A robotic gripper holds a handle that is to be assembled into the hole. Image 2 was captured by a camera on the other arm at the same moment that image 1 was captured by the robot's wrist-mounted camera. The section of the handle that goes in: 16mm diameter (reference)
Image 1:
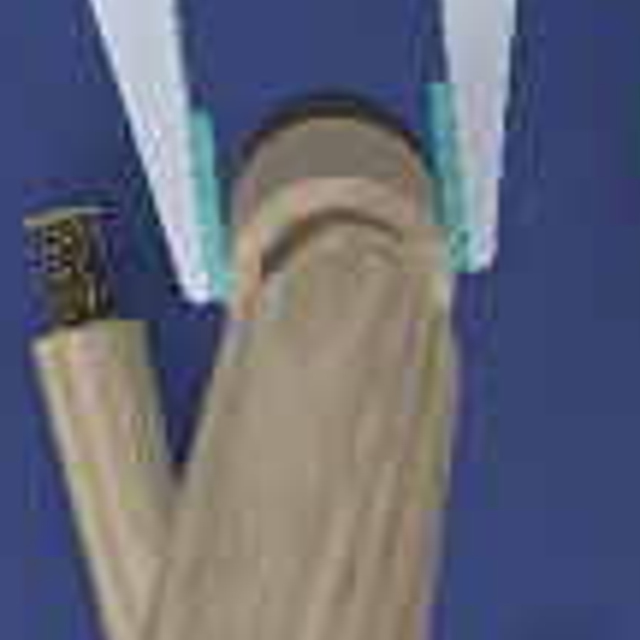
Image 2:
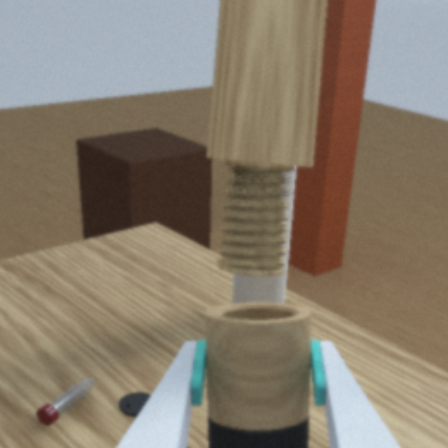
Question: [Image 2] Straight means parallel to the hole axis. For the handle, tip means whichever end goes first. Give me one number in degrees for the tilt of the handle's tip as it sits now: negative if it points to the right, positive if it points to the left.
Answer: +5°

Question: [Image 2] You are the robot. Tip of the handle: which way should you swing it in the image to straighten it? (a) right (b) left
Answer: a

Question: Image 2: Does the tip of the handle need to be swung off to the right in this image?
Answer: Yes.

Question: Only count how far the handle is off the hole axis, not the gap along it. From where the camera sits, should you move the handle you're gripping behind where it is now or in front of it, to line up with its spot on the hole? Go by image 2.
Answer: Behind

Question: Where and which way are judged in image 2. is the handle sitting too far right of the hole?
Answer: no

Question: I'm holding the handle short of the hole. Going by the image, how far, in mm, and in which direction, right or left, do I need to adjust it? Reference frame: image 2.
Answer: 2 mm, right

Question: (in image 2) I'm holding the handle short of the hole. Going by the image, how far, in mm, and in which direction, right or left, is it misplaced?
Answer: 2 mm, left
